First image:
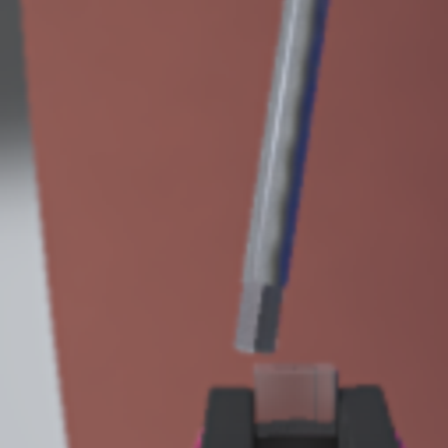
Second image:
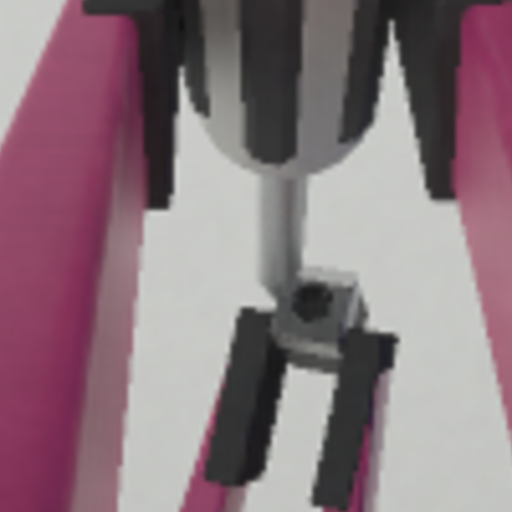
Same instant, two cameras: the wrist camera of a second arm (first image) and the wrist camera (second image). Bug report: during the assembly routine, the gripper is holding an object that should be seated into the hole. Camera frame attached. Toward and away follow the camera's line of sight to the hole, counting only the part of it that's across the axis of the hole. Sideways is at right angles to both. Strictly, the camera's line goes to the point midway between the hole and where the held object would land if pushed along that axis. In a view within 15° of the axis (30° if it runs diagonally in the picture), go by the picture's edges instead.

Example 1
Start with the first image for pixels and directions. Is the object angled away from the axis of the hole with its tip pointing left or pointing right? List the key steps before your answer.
Tip at (254, 351)
50 mm back along its center line: (304, 20)
If it were straight, that would be at (252, 15)
The difference has a component of 51.8 px right
At about 6.7 px/mm, that's 51.8 / 6.7 = 7.7 mm
Its tail end leans asin(7.7 / 50) = 9° that way, so its tip points left
Final answer: Left

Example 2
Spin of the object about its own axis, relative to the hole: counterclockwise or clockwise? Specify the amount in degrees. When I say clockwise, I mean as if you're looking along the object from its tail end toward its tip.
Hard to tell from this view: probably between 30 deg clockwise and 1 deg counterclockwise. A closer look or another angle would help.

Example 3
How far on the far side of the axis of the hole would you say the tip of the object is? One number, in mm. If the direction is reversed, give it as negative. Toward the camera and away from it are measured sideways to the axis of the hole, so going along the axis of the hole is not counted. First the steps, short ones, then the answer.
The first image: tip at (254, 351), hole at (294, 366)
The second image: tip at (279, 281), hole at (312, 302)
Let g be the gap along the axis, d the offset away from the first image's camera, and s the offset to the right in the first image
s ≈ -5.8 mm
In the first image it looks 2.3 mm out along the axis: 0.99 g + 0.1 d = 2.3
In the second image it looks 5.5 mm out along the axis: 0.3 g + 0.76 d - 0.58 s = 5.5
Solving: g = 2.1 mm, d = 2.0 mm
Final answer: 2.0

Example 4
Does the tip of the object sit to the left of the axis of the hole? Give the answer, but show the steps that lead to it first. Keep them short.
Tip at (254, 351), hole at (294, 366)
Gap along the axis ≈ 2.1 mm
Pushed straight in, it lands at (255, 365)
Its miss has a component of 39.8 px left
Scale that way ≈ 6.85 px/mm
Offset = 39.8 / 6.85 = 5.8 mm
Final answer: Yes
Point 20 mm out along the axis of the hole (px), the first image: (293, 228)
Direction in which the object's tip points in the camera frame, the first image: [-0.15, 0.99, 0.02]
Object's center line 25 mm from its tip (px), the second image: (281, 235)
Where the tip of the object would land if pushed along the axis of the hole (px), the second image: (281, 284)
